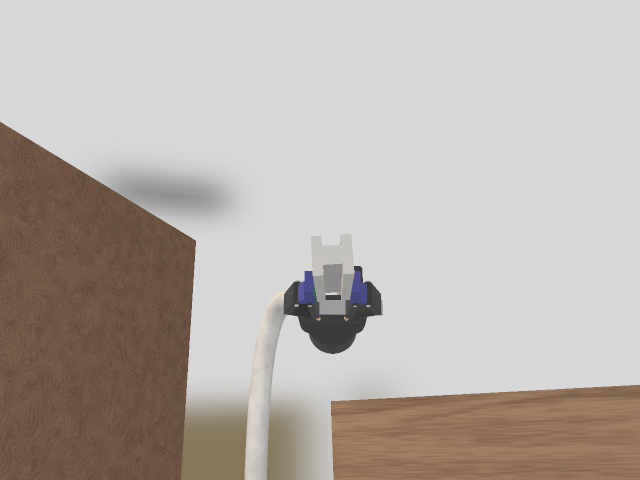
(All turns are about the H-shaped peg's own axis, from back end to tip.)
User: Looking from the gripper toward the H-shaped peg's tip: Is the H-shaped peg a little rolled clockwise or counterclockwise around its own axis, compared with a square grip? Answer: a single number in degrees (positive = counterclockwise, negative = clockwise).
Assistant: -4

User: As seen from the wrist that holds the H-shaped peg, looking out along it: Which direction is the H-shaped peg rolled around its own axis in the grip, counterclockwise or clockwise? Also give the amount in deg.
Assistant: Clockwise, 4°
